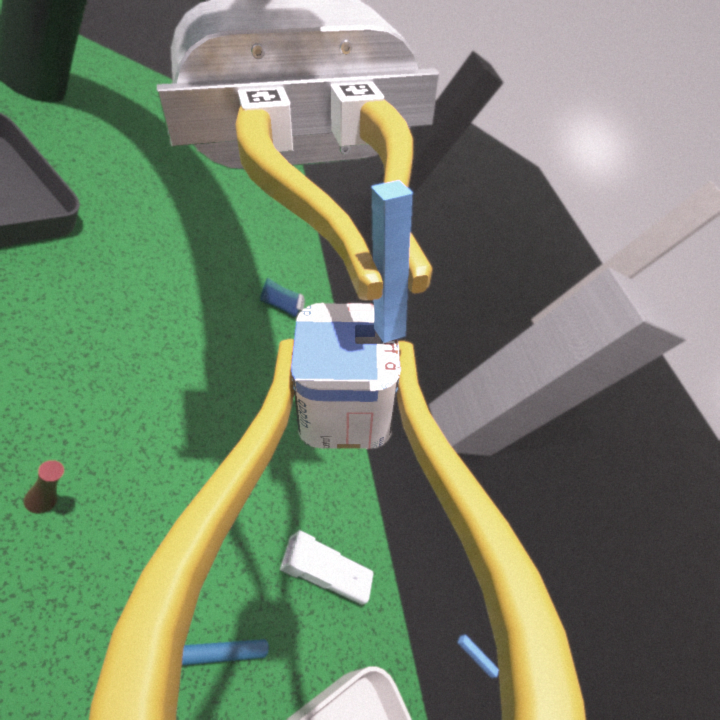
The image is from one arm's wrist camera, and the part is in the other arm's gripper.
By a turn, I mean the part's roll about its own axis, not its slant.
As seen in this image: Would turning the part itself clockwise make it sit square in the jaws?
Yes
